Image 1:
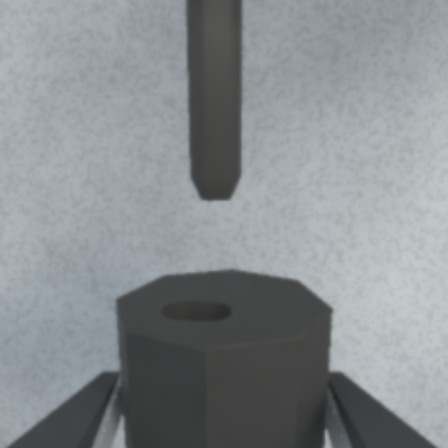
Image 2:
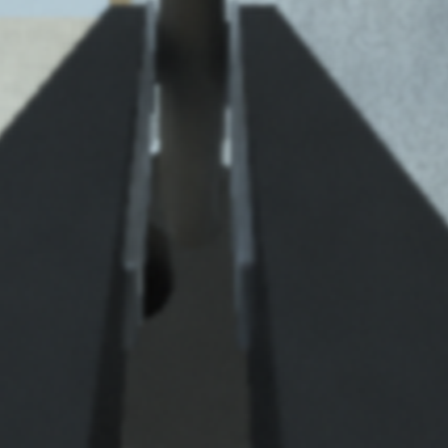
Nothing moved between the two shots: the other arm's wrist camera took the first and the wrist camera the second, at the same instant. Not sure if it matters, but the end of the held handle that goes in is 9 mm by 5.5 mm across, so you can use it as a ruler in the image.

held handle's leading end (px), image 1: (216, 199)
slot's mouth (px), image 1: (197, 310)
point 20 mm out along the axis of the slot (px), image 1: (194, 197)
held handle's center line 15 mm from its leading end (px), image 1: (215, 109)
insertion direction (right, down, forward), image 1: [0.01, 0.95, 0.33]
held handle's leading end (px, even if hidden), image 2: (189, 225)
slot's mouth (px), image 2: (136, 269)
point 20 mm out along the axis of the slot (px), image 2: (131, 202)
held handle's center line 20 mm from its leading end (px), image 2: (190, 146)
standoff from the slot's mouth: 19 mm
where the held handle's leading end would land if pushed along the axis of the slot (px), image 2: (188, 286)
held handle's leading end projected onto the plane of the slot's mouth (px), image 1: (216, 298)
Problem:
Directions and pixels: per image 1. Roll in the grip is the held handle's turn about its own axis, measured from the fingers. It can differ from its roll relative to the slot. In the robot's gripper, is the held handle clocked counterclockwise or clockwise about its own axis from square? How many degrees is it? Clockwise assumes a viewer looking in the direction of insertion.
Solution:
21 degrees counterclockwise
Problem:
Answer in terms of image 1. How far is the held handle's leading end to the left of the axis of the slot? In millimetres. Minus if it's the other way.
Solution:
-4
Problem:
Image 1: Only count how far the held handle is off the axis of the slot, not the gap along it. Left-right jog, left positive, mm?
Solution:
4 mm
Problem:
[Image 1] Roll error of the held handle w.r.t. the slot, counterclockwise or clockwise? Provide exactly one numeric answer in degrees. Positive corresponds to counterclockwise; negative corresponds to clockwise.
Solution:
16
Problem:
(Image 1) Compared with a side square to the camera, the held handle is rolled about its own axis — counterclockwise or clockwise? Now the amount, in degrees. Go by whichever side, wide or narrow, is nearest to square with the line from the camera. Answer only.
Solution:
8 degrees counterclockwise
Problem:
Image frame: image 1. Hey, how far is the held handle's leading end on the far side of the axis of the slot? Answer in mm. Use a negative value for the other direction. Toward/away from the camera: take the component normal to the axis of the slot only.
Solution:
6
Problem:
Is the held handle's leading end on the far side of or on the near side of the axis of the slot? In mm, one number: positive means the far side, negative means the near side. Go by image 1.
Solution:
6
